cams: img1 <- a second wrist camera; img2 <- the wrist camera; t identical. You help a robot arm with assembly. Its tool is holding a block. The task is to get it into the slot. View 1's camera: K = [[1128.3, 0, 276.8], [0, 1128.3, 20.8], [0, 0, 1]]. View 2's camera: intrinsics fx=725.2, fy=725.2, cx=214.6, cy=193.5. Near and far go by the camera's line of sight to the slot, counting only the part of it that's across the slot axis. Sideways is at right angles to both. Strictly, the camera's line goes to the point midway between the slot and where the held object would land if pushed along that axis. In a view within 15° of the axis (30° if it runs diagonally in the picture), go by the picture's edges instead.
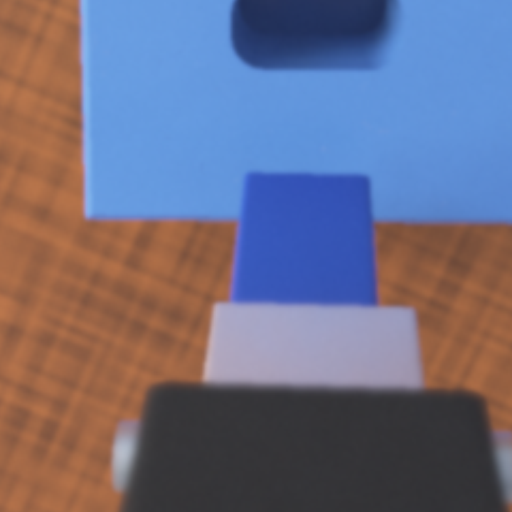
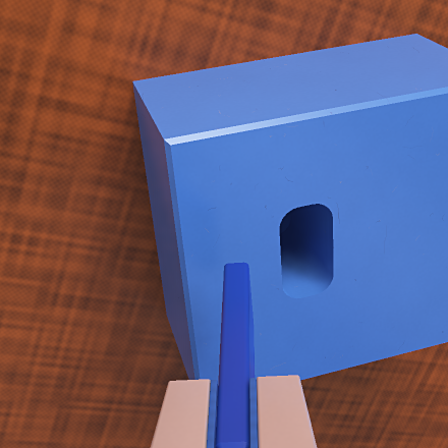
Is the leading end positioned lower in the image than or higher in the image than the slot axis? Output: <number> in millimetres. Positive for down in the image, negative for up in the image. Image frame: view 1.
19
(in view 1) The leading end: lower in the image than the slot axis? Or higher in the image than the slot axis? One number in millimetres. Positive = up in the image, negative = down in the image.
-19
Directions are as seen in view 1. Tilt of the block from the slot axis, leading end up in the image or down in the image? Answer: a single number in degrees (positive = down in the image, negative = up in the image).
-17.0
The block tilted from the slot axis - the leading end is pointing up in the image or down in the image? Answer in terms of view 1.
Up
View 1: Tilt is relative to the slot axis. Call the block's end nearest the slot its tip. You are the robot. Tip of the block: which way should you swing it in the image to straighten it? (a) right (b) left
b
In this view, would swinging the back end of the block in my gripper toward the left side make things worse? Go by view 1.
Yes
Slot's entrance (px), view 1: (317, 26)
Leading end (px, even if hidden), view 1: (307, 184)
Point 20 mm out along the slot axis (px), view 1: (321, 54)
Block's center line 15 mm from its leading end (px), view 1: (305, 257)
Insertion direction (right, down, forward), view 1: [0.01, -0.16, 0.99]
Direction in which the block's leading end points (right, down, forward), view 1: [0.04, -0.45, 0.89]
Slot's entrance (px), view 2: (307, 252)
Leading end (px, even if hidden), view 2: (239, 294)
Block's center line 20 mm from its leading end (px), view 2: (238, 359)
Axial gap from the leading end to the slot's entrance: 11 mm
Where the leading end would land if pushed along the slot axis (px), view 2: (224, 265)
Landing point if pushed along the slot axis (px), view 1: (305, 160)
